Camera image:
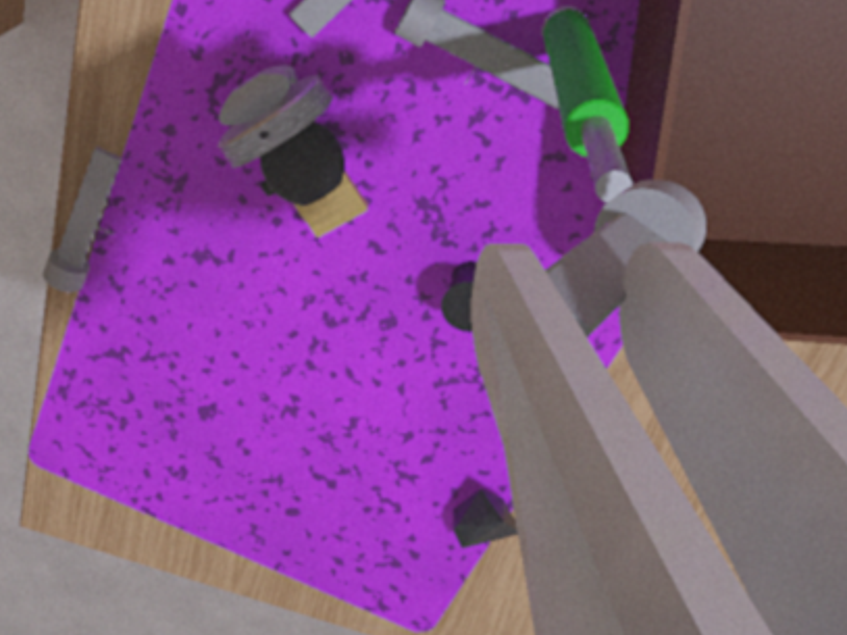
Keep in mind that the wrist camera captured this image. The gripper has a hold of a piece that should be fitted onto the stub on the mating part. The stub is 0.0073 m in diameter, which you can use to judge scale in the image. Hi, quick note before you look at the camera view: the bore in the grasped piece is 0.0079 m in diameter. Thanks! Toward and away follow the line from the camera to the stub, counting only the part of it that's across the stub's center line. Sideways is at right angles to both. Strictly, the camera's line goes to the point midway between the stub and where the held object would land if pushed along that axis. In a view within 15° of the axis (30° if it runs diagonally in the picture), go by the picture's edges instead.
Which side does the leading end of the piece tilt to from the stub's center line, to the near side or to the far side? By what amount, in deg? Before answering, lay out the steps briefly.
Leading end at (656, 224)
50 mm back along its center line: (578, 291)
If it were straight, that would be at (704, 357)
The difference has a component of 82.6 px to the near side
At about 5.81 px/mm, that's 82.6 / 5.81 = 14.2 mm
Its tail end leans asin(14.2 / 50) = 16° that way, so its leading end points to the far side
So: Far side, 16°
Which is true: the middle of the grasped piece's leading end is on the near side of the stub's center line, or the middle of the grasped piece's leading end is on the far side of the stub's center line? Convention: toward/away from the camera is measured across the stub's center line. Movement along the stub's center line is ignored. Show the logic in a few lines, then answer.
Leading end at (656, 224), stub at (613, 186)
Gap along the axis ≈ 27.3 mm
Pushed straight on, it lands at (637, 174)
Its miss has a component of 4.6 px to the near side
Scale that way ≈ 4.29 px/mm
Offset = 4.6 / 4.29 = 1.1 mm
So: Near side
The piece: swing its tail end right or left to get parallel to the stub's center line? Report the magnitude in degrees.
Right, 16°
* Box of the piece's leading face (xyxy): [608, 179, 706, 269]
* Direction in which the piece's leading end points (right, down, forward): [0.58, -0.25, 0.78]
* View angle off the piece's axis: 17°
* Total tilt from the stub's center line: 23°
